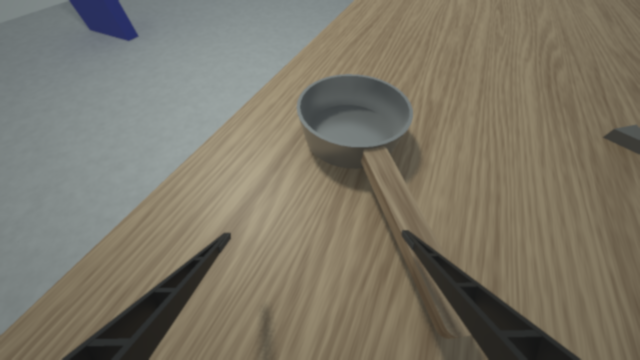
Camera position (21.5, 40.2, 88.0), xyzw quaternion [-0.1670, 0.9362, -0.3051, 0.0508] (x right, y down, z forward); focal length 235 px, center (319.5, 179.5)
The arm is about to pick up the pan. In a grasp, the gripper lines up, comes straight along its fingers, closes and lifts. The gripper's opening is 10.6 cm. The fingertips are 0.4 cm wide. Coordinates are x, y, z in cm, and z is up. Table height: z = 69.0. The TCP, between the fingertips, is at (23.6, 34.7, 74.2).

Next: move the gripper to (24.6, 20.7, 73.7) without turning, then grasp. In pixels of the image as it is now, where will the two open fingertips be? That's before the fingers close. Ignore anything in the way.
(303, 105) and (411, 105)

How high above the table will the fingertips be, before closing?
4.7 cm

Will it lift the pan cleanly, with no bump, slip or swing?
No

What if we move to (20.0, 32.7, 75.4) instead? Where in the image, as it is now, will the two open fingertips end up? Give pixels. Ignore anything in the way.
(296, 217) and (472, 214)

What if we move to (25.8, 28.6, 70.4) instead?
(259, 184) and (375, 183)
